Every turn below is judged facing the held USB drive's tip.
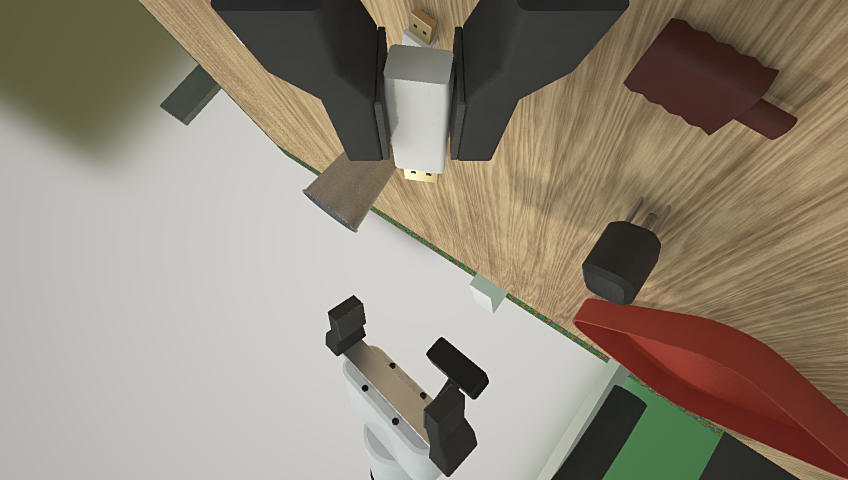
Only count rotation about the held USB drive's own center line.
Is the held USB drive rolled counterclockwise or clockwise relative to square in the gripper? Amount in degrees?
Counterclockwise, 9.2°
